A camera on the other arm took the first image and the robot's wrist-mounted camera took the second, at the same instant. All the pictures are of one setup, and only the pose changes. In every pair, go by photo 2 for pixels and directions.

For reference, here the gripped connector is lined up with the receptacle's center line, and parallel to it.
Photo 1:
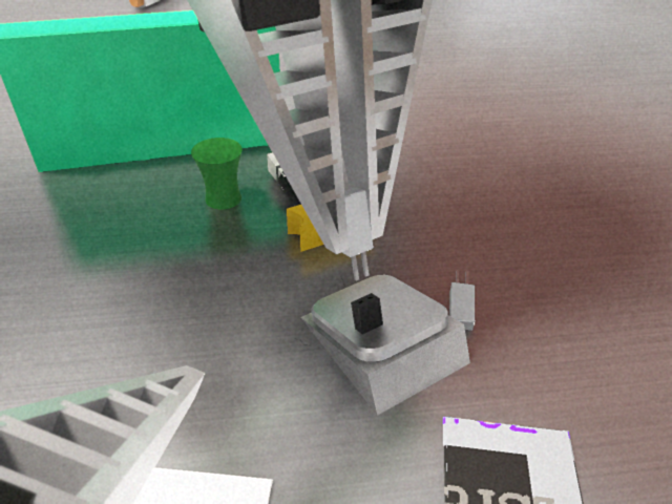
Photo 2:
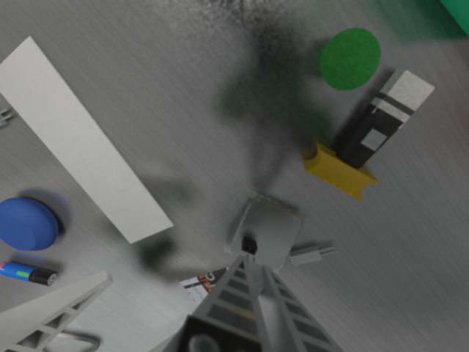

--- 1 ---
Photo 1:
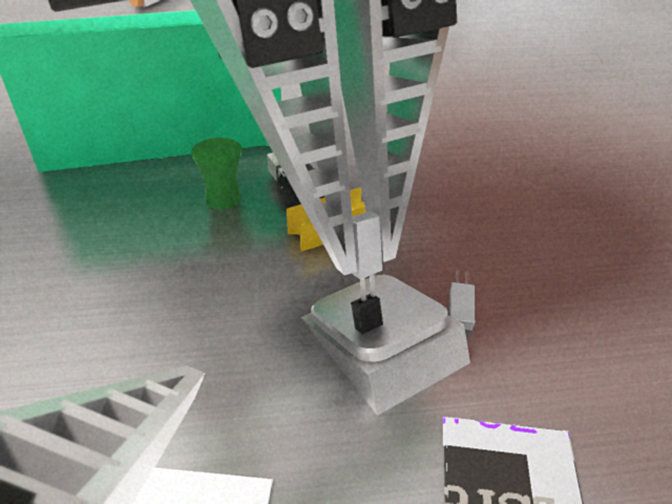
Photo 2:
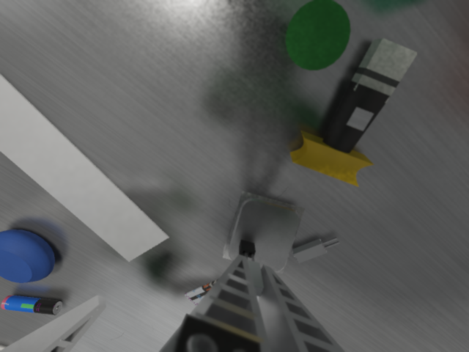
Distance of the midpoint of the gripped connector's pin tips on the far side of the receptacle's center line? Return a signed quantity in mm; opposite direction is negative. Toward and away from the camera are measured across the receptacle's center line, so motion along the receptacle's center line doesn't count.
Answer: +1
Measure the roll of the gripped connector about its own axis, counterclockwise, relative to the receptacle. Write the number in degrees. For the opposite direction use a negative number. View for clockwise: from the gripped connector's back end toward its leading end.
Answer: +1.7
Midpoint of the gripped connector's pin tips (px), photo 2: (249, 254)
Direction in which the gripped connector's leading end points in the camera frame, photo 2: [0.00, -0.25, 0.97]
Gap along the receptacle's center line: 0 mm

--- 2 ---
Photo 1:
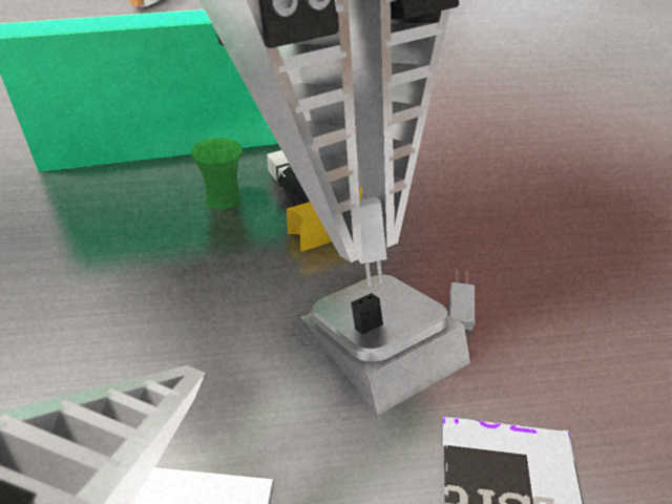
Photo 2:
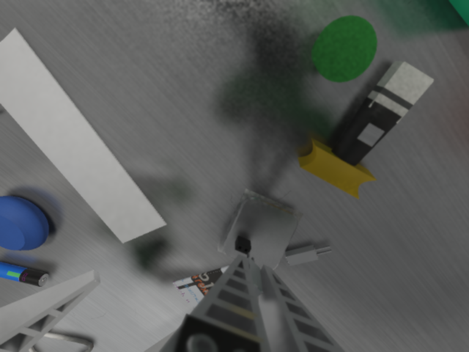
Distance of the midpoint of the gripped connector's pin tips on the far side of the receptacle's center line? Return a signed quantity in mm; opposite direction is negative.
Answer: +2
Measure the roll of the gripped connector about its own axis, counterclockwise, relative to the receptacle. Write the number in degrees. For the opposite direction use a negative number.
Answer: -24.6
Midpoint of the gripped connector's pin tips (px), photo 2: (250, 255)
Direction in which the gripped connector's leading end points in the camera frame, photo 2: [0.03, -0.19, 0.98]
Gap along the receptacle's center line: 4 mm

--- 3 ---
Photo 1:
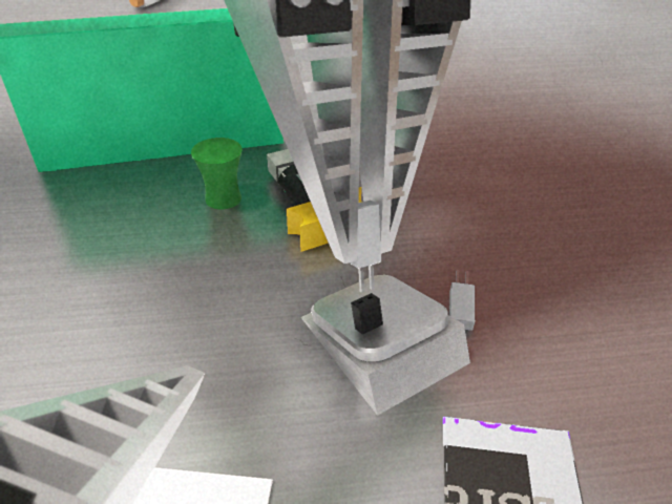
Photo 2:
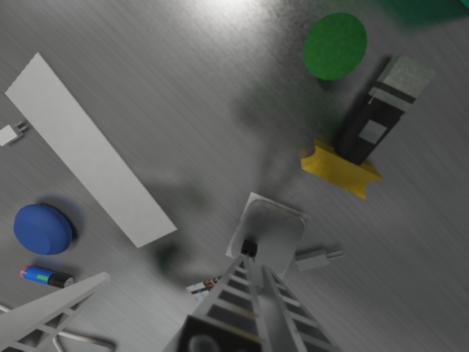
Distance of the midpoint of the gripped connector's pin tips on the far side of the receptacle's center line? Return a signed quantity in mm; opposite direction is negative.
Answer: +1
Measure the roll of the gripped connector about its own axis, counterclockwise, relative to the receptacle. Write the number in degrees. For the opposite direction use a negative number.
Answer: -2.5
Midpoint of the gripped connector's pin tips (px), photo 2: (250, 256)
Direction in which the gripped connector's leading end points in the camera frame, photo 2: [0.02, -0.16, 0.99]
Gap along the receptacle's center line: 3 mm

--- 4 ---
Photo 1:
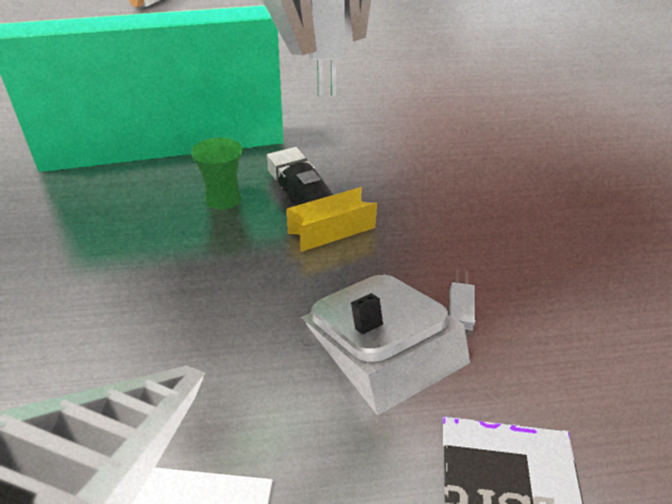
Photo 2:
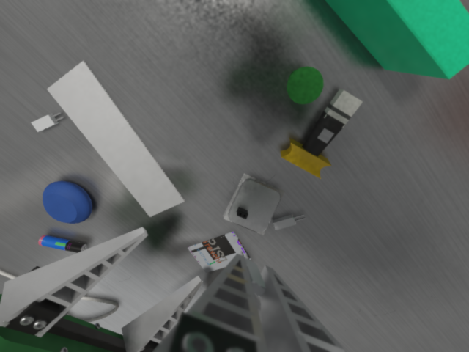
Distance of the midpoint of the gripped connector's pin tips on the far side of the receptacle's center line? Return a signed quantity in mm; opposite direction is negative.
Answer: -1
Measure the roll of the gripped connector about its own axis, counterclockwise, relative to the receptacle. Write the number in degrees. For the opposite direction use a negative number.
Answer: -14.0
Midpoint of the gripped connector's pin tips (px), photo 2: (243, 253)
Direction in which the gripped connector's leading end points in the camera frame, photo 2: [-0.16, -0.24, 0.96]
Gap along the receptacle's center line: 62 mm
